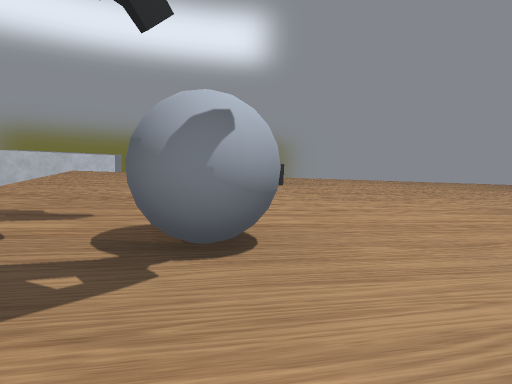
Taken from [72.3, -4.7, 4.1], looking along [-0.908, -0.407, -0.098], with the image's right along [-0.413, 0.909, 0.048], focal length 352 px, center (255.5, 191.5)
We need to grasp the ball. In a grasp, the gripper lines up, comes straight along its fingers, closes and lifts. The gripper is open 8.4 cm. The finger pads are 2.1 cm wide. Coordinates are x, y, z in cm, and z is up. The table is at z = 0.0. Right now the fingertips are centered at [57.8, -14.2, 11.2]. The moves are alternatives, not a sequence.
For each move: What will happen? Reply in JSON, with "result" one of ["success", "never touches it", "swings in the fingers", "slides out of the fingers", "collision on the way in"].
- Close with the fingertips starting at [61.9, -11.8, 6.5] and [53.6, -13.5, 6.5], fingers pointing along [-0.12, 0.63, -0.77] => {"result": "slides out of the fingers"}
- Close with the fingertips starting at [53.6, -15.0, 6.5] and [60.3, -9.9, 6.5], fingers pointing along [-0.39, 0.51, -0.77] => {"result": "slides out of the fingers"}
